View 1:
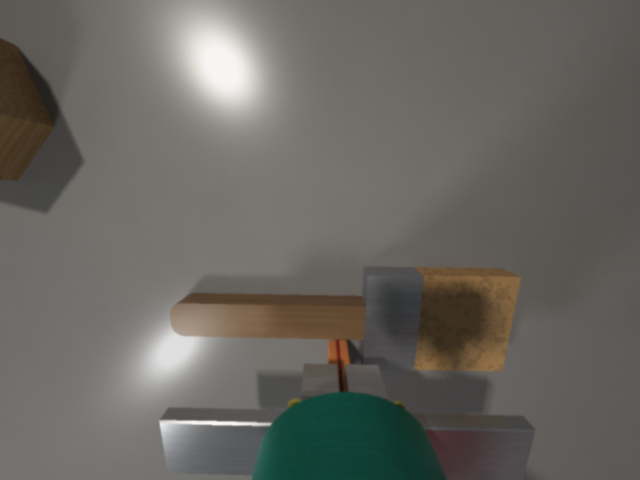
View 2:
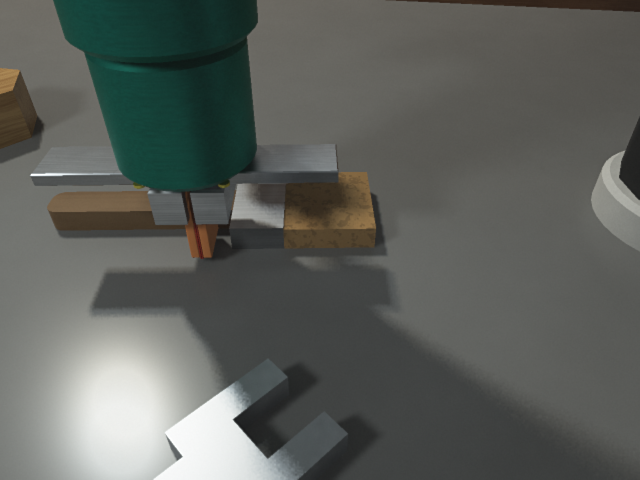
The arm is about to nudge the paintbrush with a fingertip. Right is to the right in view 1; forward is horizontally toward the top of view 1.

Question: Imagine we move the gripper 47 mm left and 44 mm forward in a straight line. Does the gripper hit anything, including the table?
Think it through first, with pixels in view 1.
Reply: Path of the gripper's tip: (336, 357) to (246, 280)
Height above the table: 4 mm to 4 mm
After 9 mm, a finger hits the paintbrush at (316, 338).
Answer: Yes
